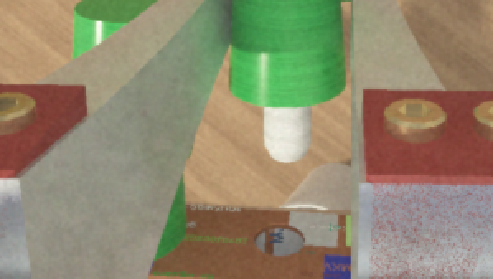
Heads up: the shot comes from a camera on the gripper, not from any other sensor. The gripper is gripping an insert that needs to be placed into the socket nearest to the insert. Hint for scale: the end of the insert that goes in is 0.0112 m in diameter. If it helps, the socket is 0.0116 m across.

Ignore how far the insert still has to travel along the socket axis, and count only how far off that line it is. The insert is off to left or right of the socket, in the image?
Right
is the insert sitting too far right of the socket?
yes
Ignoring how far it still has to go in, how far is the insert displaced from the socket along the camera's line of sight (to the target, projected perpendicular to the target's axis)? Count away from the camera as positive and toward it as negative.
+11 mm
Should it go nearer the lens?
Yes
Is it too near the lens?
No
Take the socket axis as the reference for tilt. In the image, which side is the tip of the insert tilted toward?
Right
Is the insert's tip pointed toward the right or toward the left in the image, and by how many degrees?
Toward the right, 3°
